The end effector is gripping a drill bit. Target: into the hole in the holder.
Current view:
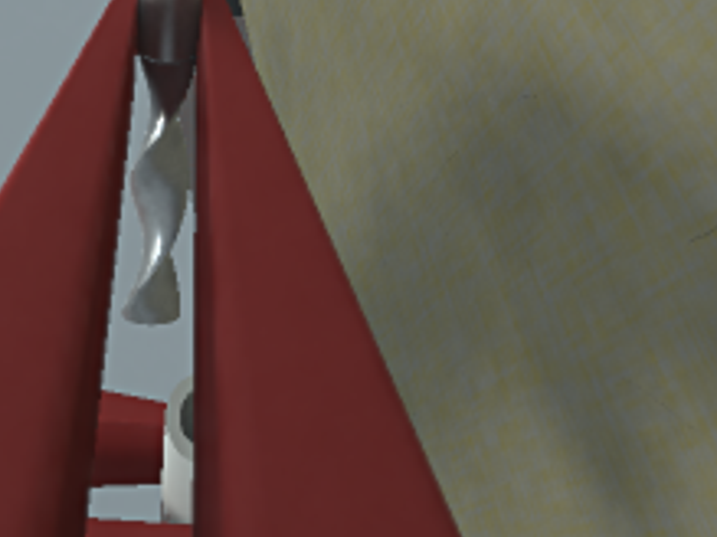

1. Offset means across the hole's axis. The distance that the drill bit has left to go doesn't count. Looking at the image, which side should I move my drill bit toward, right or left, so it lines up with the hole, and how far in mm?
Right, 9.2 mm
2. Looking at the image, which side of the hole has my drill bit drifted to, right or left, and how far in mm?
Left, 9.2 mm
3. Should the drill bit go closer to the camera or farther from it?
Closer
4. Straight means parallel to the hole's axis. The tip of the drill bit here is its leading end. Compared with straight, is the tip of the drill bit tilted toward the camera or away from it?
The tip is tilted 15° toward the camera.
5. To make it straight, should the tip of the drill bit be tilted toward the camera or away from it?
The tip should be tilted 15° away from the camera.
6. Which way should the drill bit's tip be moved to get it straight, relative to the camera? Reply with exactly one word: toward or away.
away
